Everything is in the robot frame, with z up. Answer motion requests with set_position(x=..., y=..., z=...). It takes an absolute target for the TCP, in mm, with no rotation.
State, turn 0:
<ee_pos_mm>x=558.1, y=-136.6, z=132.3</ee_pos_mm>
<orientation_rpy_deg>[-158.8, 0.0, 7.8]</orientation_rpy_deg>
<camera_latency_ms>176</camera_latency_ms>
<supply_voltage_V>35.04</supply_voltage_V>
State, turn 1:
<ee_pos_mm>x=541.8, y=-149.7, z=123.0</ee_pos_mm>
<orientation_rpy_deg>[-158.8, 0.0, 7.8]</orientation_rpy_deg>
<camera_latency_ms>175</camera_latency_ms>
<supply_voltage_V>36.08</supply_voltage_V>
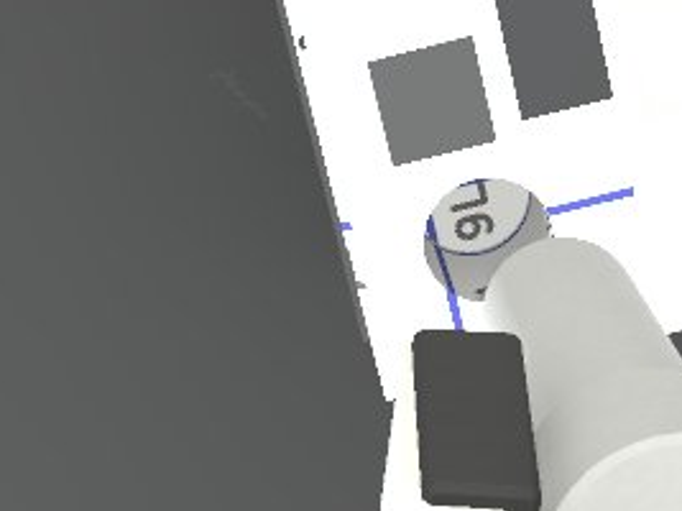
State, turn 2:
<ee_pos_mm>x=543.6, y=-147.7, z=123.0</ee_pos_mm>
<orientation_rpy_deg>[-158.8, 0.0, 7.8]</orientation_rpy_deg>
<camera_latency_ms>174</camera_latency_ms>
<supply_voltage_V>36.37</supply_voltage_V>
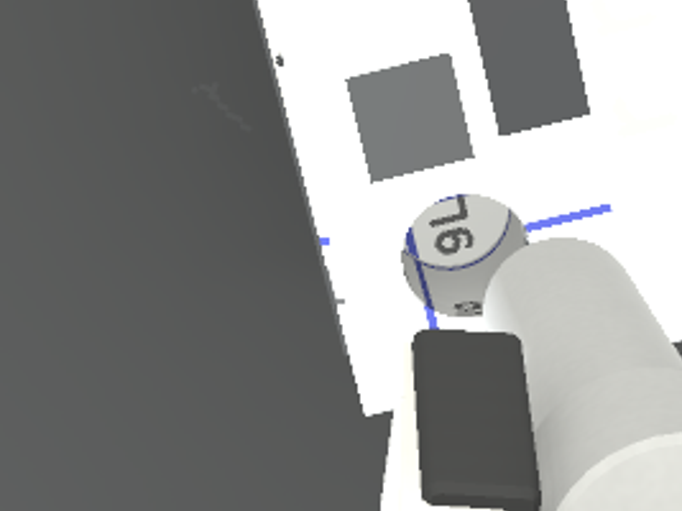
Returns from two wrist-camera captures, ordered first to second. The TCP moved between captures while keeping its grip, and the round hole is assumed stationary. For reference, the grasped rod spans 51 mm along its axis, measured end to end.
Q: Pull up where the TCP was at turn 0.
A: x=558.1, y=-136.6, z=132.3
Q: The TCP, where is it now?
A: x=543.6, y=-147.7, z=123.0
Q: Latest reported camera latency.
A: 174 ms
